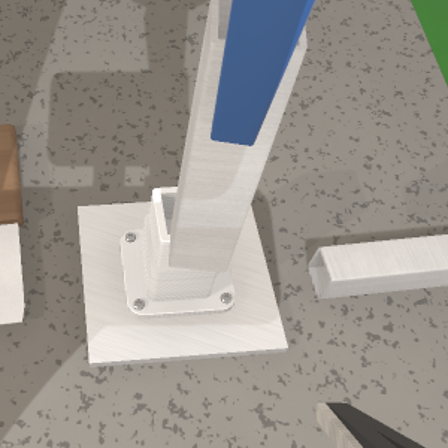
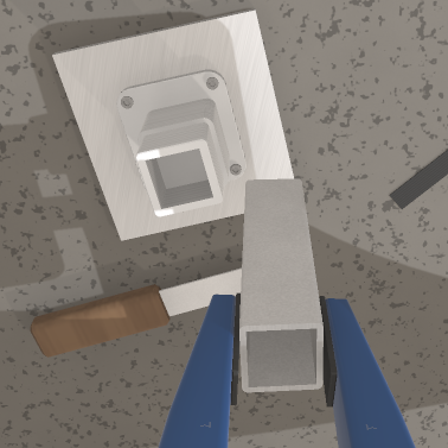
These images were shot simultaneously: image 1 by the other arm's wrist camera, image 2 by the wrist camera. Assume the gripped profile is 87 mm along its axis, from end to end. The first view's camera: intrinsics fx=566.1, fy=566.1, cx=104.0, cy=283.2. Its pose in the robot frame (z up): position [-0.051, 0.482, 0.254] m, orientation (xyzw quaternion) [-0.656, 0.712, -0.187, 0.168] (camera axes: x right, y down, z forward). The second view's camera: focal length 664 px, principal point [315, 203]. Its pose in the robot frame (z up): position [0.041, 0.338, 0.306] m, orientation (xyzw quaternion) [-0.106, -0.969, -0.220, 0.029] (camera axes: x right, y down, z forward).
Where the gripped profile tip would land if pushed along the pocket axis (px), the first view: [187, 285]
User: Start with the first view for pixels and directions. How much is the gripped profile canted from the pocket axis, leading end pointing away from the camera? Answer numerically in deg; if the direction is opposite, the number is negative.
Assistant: -1
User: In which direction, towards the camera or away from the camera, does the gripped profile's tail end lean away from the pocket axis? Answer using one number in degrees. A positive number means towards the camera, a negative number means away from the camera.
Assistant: -1
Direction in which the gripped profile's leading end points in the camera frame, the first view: [0.00, 0.51, 0.86]
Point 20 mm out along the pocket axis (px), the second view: [175, 200]
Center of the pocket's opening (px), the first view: [189, 211]
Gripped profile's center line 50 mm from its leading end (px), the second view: [278, 278]
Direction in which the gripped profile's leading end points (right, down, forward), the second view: [-0.08, -0.43, 0.90]
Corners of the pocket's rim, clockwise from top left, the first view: [160, 193], [209, 190], [218, 231], [167, 234]
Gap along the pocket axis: 28.9 mm
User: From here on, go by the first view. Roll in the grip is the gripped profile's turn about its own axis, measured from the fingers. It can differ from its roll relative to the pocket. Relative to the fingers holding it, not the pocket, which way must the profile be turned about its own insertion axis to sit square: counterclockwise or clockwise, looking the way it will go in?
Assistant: Clockwise
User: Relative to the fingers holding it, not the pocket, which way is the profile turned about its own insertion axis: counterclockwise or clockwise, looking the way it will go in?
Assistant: Counterclockwise
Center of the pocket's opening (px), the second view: [179, 179]
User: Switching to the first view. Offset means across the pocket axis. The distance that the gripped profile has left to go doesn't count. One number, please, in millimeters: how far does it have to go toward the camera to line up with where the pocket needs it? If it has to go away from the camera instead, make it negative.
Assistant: -35.3 mm
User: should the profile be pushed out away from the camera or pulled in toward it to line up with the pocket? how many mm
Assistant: pushed out away from the camera, 35.3 mm
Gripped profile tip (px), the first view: [198, 245]
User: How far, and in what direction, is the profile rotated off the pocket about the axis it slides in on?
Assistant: 12 degrees clockwise
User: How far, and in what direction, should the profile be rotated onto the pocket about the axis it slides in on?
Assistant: 12 degrees counterclockwise
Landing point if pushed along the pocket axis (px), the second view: [270, 174]
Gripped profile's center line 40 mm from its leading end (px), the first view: [219, 166]
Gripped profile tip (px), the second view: [274, 204]
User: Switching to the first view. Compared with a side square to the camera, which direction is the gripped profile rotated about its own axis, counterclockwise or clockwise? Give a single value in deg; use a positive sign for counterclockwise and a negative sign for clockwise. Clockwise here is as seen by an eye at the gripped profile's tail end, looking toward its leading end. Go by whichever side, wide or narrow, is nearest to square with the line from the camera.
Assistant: 10
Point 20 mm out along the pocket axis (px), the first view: [196, 181]
